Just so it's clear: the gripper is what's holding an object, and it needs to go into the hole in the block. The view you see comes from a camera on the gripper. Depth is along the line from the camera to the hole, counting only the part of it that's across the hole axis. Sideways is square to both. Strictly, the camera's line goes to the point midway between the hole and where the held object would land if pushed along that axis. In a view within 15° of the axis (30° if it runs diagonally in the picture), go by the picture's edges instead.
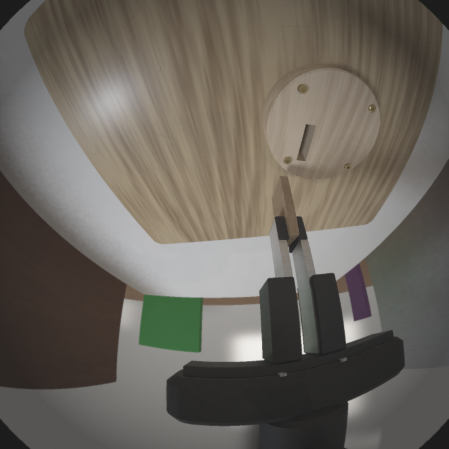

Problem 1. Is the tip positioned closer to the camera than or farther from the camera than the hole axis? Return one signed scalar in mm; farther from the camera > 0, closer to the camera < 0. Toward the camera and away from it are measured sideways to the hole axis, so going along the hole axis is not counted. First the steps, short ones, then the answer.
Tip at [279, 187], hole at [305, 143]
Gap along the axis ≈ 10.6 mm
Pushed straight in, it lands at [276, 179]
Its miss has a component of 22.2 px farther from the camera
Scale that way ≈ 0.97 px/mm
Offset = 22.2 / 0.97 = 22.9 mm
Answer: 22.9
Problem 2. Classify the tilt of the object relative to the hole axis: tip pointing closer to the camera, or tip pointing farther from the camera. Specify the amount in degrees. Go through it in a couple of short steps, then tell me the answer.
If it were straight, the object would be seen about 46° from end-on
It's seen about 54° from end-on
Its tail end leans 54 - 46 = 8° farther from the camera, so its tip points closer to the camera
Answer: 8° closer
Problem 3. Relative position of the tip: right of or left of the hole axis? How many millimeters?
33.9 mm left
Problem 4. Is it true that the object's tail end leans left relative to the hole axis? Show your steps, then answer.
Tip at [279, 187]
30 mm back along its center line: [284, 220]
If it were straight, that would be at [286, 217]
The difference has a component of 3.7 px left
At about 1.35 px/mm, that's 3.7 / 1.35 = 2.7 mm
Its tail end leans asin(2.7 / 30) = 5° that way, so its tip points right
Answer: Yes
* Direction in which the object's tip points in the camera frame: [0.01, -0.90, 0.43]
